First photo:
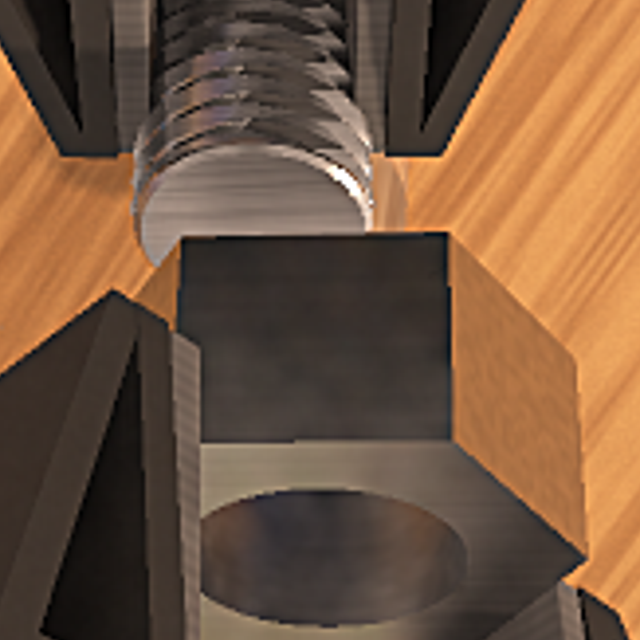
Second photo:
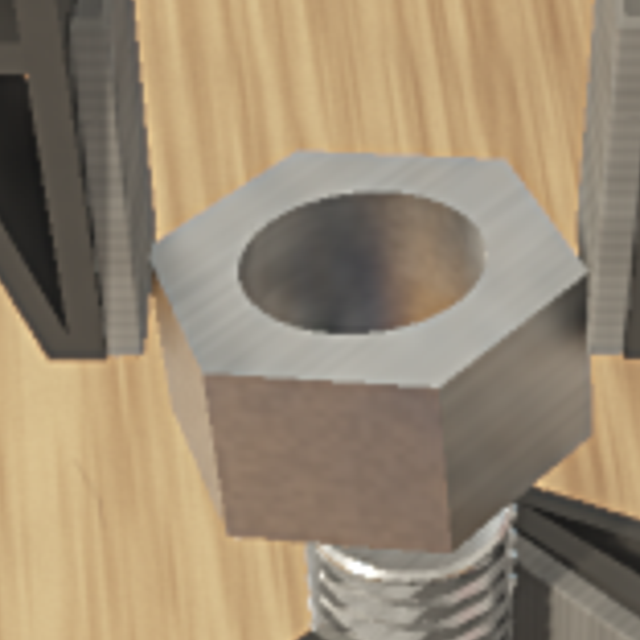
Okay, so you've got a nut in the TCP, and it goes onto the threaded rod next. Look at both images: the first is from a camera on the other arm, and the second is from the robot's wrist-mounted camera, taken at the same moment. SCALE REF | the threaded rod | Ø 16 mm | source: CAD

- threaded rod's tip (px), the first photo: [253, 231]
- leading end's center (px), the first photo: [326, 358]
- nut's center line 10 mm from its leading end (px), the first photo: [324, 505]
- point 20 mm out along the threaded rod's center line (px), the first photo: [252, 487]
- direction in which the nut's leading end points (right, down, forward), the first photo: [0.03, -0.79, 0.61]
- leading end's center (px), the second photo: [378, 424]
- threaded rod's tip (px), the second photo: [408, 499]
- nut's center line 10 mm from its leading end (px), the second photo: [366, 305]
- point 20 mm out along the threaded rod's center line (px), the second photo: [401, 291]
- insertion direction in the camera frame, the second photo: [0.03, 0.73, 0.68]
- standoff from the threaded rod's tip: 12.0 mm
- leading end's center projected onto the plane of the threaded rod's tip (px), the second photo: [384, 544]
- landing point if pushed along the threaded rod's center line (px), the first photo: [322, 211]

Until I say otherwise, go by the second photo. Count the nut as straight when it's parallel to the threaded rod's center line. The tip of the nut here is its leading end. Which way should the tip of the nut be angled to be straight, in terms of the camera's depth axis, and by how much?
Away from the camera, 5°

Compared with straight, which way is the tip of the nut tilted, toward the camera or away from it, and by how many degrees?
Toward the camera, 5°

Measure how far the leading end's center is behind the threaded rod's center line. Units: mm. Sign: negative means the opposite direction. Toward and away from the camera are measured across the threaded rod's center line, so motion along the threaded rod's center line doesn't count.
-4.4

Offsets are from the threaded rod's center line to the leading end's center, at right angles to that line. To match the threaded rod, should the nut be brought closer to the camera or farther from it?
Farther
